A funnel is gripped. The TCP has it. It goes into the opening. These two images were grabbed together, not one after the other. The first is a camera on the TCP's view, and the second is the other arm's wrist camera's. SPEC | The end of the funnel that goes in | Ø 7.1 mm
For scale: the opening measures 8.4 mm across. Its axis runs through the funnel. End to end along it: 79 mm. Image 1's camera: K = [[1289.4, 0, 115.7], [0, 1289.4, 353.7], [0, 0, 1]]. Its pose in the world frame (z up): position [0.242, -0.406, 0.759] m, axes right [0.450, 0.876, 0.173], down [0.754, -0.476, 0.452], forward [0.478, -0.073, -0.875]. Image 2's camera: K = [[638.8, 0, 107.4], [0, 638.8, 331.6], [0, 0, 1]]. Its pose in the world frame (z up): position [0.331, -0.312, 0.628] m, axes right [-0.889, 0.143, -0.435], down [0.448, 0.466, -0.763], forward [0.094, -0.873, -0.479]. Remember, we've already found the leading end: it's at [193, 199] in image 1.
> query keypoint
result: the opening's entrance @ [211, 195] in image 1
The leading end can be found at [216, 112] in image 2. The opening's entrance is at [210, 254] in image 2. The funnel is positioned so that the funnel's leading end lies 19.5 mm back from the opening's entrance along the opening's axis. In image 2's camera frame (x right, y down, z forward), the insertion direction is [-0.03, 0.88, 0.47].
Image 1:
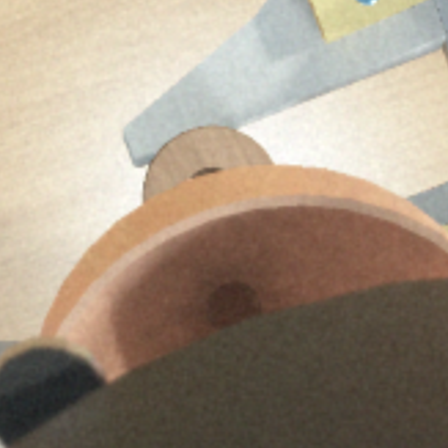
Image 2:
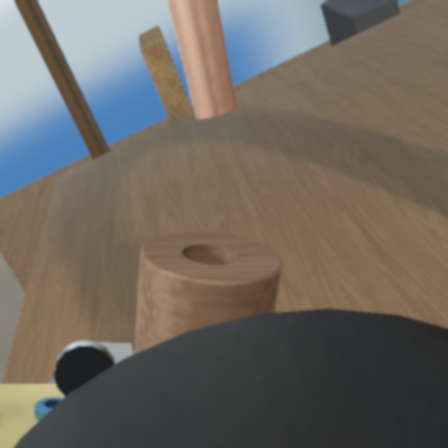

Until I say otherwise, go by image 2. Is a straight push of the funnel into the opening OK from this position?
No. Tilt the funnel's tail end 18 degrees right, pivoting on its leading end. Move the funnel 1.4 mm right and 3.0 mm toward the camera. Then push it straight in.
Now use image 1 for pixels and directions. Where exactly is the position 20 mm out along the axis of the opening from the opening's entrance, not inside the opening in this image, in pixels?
[214, 184]
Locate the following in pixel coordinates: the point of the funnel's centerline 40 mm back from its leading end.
[227, 290]
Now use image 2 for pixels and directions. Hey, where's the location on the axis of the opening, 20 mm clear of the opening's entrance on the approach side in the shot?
[226, 112]
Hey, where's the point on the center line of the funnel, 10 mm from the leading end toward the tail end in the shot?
[199, 35]
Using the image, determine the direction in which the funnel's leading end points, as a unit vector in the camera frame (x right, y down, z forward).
[0.29, 0.86, 0.42]
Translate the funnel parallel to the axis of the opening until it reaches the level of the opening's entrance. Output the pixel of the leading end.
[201, 246]
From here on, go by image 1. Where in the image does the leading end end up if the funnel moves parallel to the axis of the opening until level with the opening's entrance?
[193, 209]
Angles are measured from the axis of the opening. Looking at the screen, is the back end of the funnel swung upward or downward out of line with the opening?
downward
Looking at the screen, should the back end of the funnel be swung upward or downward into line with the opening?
upward
